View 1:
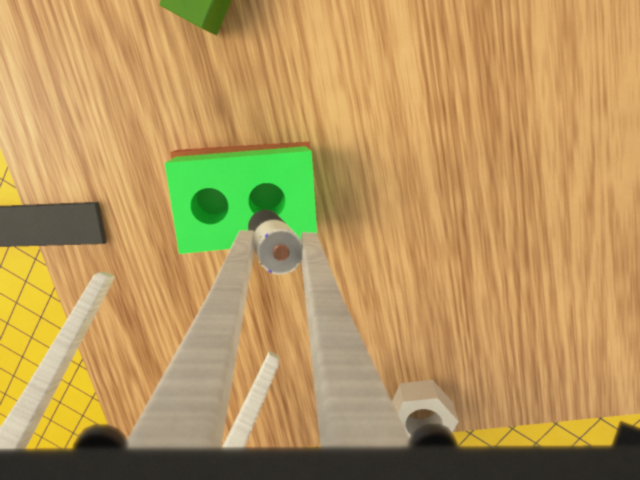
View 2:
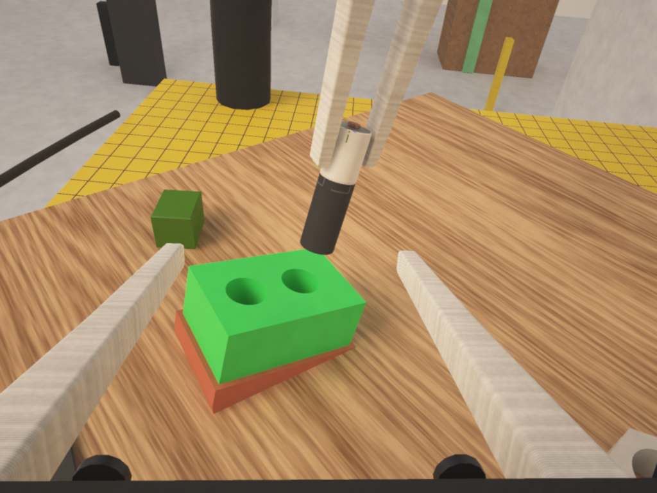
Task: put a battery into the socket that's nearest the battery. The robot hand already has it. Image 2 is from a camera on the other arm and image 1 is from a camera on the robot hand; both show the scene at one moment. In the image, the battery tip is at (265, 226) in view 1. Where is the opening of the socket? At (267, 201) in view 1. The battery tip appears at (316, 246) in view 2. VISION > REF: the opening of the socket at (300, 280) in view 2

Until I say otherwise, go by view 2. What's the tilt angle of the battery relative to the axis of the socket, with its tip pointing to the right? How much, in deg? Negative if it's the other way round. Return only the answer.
-0.7

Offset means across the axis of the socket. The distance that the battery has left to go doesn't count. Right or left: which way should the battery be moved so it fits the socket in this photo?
left

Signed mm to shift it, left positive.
2.6 mm

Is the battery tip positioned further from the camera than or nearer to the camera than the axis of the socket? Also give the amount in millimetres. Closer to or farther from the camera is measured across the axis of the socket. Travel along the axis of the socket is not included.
Nearer, 5.7 mm

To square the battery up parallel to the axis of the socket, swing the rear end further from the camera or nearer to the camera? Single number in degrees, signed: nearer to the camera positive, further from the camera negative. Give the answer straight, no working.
+7.5

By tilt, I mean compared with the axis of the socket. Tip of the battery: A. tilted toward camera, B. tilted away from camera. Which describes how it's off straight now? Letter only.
A

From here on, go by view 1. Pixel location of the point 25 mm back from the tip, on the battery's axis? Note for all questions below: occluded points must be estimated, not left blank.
(271, 237)

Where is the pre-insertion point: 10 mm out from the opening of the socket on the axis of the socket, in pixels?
(267, 205)

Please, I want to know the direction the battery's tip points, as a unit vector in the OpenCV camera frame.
[-0.20, -0.16, 0.97]

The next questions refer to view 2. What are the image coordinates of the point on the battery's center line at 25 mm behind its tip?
(334, 190)

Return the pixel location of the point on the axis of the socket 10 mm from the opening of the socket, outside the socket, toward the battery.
(305, 262)

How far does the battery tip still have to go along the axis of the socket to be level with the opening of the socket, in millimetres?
23.0 mm

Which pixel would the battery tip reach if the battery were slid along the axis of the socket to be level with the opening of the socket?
(303, 289)

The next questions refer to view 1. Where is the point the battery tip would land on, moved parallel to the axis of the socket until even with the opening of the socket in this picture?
(264, 214)

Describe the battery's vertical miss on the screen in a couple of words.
Too far down

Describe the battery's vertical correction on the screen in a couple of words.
Move it up
